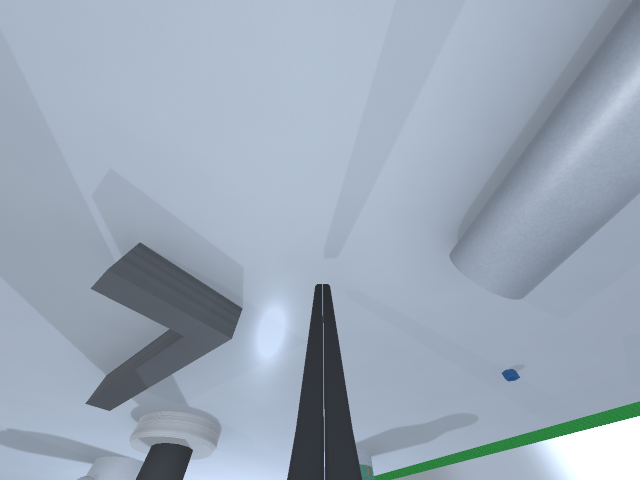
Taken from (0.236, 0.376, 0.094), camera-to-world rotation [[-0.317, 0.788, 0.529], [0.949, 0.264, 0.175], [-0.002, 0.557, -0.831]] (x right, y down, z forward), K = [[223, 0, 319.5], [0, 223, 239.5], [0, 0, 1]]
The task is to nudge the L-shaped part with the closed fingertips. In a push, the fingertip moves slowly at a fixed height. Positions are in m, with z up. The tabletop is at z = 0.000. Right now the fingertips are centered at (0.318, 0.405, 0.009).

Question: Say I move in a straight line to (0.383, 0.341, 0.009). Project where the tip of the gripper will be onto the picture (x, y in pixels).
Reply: (196, 331)

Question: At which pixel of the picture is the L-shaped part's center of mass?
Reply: (157, 347)

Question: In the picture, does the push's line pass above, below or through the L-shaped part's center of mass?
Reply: Through it

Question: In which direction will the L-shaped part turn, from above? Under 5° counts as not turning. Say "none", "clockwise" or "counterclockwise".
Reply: none
